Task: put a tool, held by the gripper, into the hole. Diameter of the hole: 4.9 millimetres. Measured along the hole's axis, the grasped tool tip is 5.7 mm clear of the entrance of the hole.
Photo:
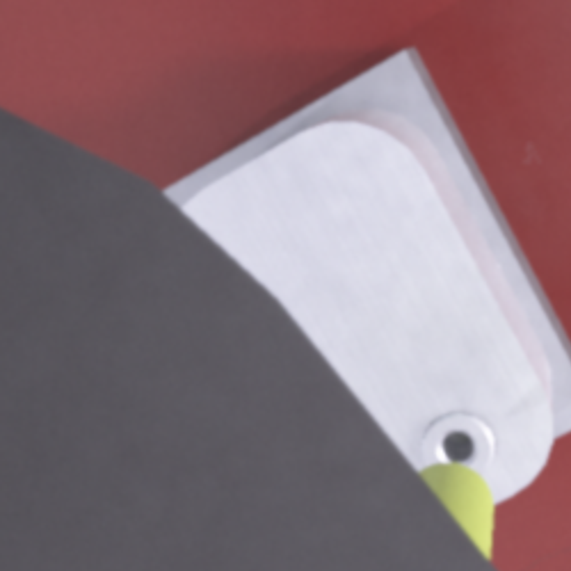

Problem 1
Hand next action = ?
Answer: It's lined up and straight, so push it straight in.
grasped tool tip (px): (454, 462)
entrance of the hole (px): (457, 448)
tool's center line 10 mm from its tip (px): (450, 489)
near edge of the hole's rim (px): (460, 433)
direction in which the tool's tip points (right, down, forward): [0.03, -0.37, 0.93]
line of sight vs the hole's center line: 20 degrees
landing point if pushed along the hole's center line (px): (457, 449)
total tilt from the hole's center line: 0 degrees
